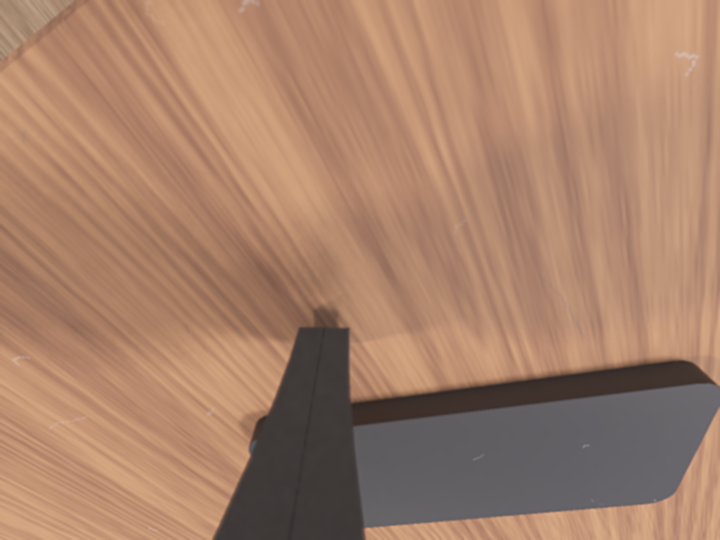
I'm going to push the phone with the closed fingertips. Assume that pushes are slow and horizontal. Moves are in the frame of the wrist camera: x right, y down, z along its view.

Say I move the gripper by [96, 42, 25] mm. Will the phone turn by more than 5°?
Yes

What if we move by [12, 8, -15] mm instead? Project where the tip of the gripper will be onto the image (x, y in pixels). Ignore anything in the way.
[368, 387]
